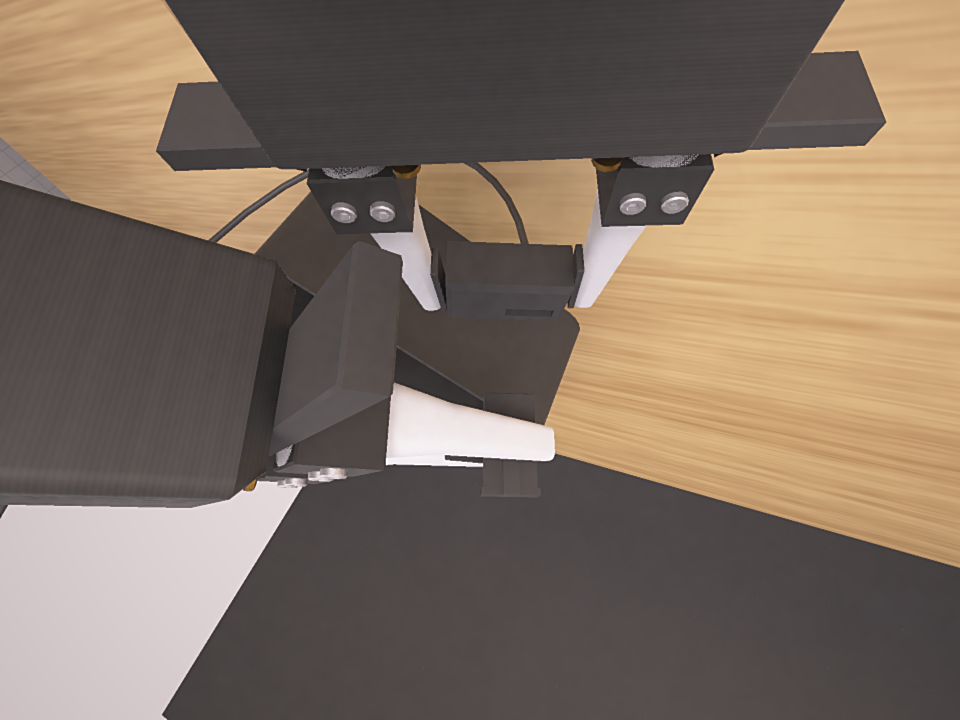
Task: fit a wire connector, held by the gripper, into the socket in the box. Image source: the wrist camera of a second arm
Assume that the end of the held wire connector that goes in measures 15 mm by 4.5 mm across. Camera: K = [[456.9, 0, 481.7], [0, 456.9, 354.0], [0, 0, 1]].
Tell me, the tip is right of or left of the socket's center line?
left
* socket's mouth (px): (529, 313)
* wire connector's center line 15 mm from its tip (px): (509, 444)

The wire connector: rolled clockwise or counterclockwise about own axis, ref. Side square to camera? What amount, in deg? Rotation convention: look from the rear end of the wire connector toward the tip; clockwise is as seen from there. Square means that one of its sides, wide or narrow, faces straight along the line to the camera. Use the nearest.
7 degrees clockwise

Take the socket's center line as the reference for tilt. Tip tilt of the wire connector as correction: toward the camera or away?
As correction, the tip should be tilted 4° toward the camera.

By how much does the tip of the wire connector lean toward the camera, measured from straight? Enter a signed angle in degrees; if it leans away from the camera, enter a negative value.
-4°
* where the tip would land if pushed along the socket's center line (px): (507, 314)

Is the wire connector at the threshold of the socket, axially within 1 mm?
no
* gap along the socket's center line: 0.0271 m
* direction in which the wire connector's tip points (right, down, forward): [0.01, -0.92, 0.40]

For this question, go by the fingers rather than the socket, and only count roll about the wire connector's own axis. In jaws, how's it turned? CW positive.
-31°

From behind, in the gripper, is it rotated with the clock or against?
against
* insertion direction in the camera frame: [0.01, -0.94, 0.34]
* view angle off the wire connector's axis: 72 degrees
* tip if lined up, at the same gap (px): (531, 394)
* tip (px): (508, 395)
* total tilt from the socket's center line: 4 degrees
